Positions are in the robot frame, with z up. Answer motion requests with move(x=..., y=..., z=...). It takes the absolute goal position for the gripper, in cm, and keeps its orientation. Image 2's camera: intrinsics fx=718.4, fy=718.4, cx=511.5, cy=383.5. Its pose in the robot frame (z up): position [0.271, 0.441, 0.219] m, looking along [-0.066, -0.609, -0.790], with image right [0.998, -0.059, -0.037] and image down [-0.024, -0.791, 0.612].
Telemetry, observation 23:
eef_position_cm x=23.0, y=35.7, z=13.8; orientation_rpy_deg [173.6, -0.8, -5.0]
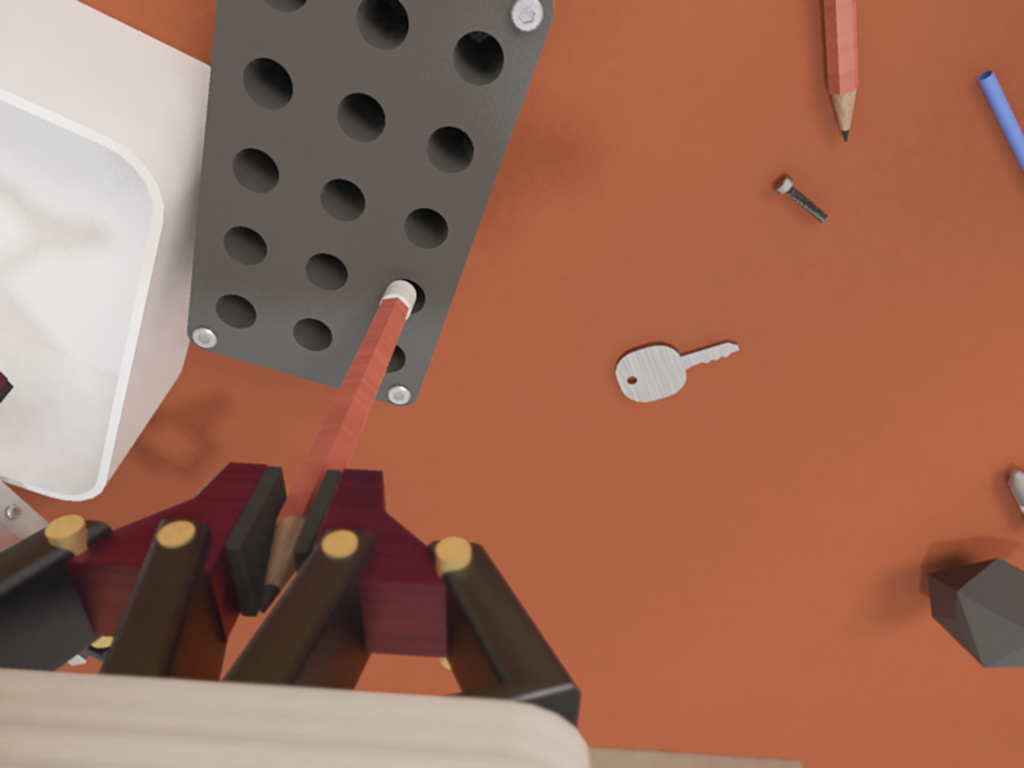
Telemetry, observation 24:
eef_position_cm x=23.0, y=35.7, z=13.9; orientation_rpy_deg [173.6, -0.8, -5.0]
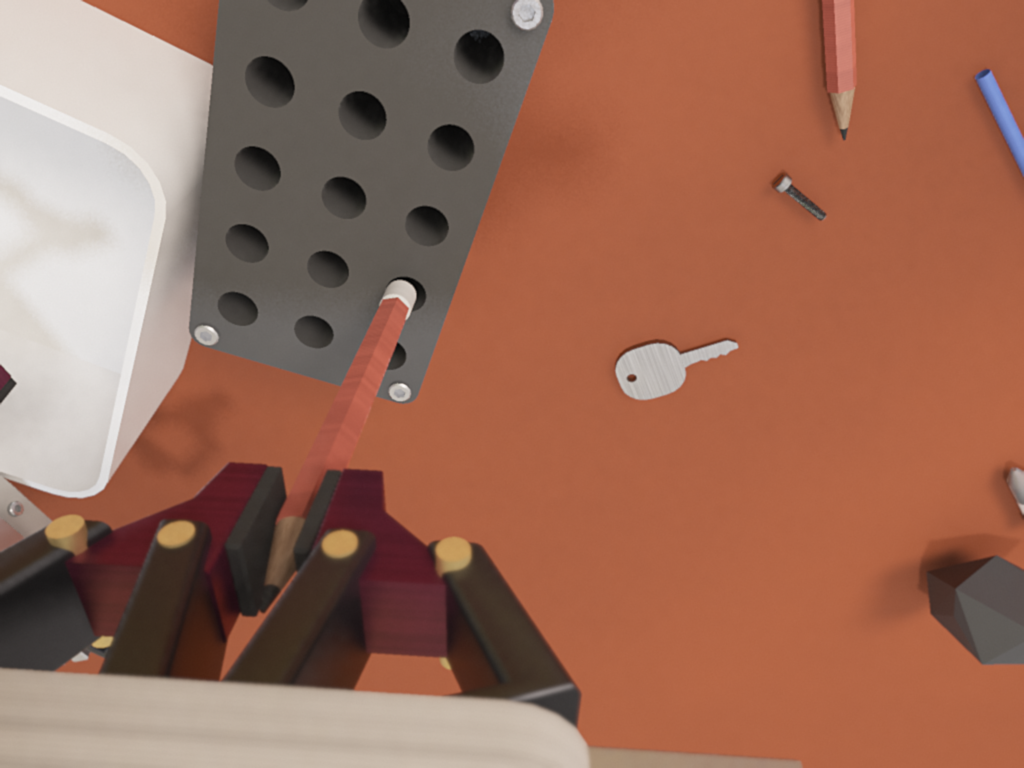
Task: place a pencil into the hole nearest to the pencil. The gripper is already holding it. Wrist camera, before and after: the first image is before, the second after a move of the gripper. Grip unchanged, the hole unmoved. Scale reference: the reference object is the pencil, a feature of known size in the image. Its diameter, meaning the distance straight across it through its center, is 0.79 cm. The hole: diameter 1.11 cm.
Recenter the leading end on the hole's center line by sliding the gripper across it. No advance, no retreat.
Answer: move(x=23.0, y=35.4, z=13.9)
